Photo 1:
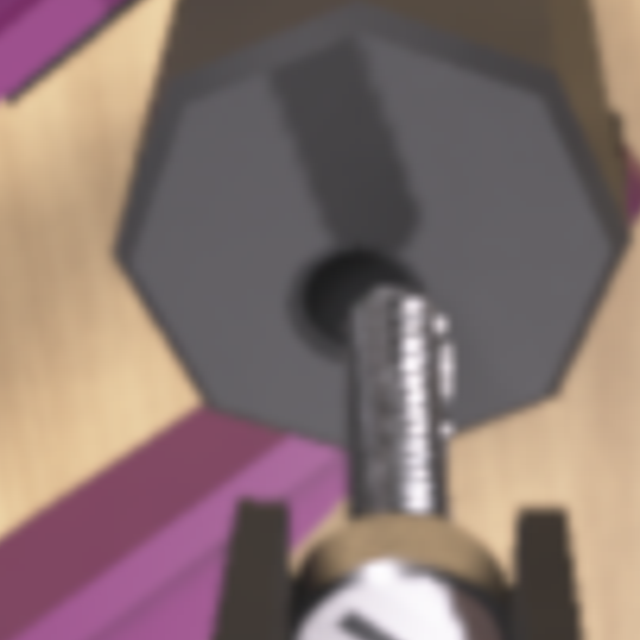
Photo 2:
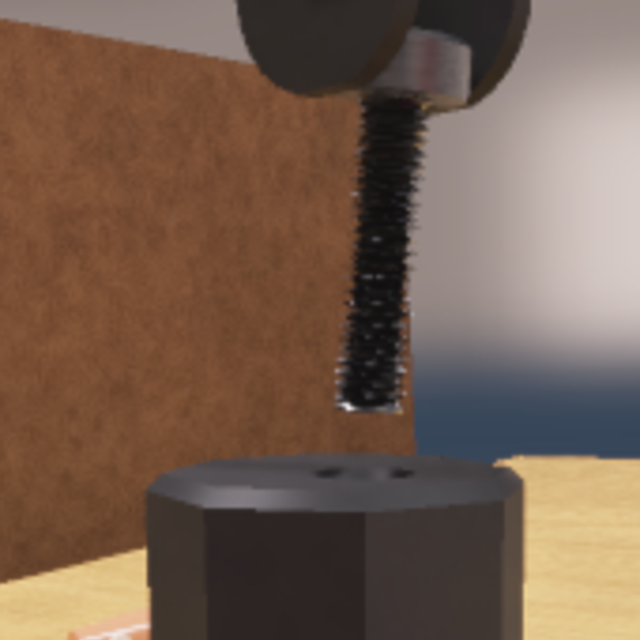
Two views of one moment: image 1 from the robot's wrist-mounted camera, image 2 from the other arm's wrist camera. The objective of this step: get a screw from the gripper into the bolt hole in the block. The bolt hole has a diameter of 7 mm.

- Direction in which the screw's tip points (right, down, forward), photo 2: [-0.08, 0.97, 0.22]
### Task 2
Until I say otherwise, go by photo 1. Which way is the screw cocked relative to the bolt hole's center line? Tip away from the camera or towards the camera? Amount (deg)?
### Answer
Towards, 6°
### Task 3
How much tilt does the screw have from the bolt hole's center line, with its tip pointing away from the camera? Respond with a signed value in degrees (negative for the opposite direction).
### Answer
-6
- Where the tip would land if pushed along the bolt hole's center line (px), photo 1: [395, 287]
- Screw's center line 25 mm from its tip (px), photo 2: [395, 94]
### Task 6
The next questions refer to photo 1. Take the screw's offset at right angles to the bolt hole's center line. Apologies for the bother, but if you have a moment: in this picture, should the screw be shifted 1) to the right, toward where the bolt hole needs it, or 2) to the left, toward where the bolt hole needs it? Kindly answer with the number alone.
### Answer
2
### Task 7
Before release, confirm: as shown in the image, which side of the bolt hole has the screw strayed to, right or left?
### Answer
Right
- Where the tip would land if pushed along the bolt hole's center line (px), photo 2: [368, 470]
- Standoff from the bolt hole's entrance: 5 mm
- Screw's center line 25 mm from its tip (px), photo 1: [399, 600]
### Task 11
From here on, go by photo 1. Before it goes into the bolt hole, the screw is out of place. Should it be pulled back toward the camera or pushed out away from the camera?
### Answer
Pushed out
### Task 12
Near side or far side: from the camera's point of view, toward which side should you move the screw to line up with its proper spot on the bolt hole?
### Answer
Far side
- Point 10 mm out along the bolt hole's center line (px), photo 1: [353, 386]
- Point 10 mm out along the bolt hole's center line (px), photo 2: [361, 349]
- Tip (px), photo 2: [367, 410]
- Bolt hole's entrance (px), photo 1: [357, 305]
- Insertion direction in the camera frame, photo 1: [-0.07, -0.54, 0.84]
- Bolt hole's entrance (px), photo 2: [362, 473]
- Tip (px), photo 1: [394, 326]
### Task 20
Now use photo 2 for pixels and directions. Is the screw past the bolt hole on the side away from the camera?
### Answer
Yes
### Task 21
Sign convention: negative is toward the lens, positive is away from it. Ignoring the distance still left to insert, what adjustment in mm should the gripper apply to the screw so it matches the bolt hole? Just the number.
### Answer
-3
